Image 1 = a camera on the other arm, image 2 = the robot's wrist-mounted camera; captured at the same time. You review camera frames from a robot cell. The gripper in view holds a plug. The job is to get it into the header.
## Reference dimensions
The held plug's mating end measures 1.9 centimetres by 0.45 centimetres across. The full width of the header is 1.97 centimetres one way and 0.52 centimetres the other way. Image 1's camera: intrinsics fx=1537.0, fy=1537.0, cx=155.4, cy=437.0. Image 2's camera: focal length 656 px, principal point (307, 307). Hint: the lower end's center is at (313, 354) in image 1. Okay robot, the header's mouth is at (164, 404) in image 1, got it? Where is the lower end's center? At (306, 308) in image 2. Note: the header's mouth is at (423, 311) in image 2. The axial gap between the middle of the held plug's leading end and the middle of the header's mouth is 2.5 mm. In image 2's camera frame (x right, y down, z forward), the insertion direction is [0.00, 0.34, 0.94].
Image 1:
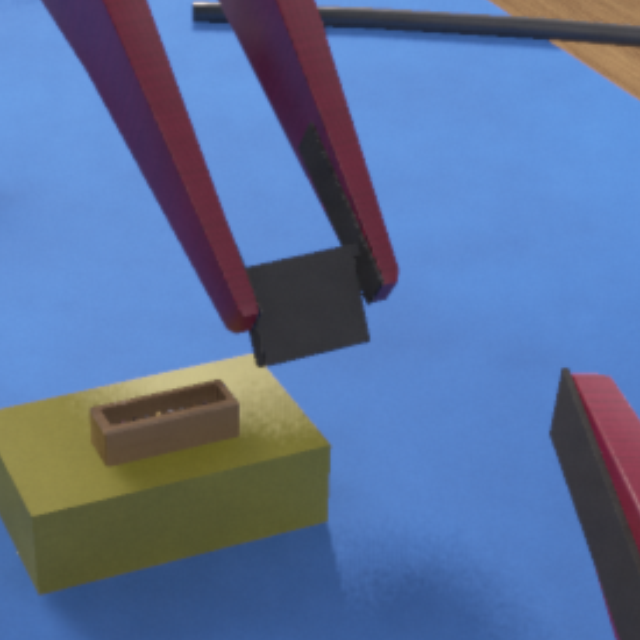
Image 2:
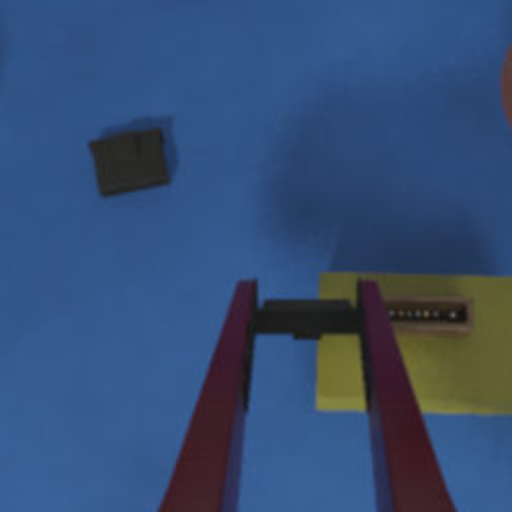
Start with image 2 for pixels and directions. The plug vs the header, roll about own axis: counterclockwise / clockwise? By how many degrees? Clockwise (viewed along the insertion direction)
Counterclockwise, 2°

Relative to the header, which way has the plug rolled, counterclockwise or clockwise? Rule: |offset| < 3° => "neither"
neither

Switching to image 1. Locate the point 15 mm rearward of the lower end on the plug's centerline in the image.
(295, 263)

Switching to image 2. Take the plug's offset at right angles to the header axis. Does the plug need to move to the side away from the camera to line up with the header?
Yes

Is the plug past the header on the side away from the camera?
No

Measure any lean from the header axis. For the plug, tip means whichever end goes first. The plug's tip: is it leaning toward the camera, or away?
away

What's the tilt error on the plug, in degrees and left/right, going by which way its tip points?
7° left

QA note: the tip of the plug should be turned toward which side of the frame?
Right

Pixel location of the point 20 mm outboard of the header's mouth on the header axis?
(440, 277)

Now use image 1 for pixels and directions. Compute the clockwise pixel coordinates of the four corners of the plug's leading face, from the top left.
(255, 367), (359, 342), (371, 341), (265, 367)

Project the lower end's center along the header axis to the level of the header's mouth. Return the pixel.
(313, 367)

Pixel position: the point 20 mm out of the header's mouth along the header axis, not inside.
(161, 292)

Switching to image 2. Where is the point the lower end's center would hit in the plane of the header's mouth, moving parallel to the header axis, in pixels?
(306, 312)

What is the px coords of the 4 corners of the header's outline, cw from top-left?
(379, 299), (466, 301), (468, 323), (380, 321)

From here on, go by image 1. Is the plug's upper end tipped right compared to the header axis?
No

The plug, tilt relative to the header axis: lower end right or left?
Right

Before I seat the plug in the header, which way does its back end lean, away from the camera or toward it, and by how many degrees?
Away from the camera, by 27 degrees.

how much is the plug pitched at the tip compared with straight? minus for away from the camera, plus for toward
+27°
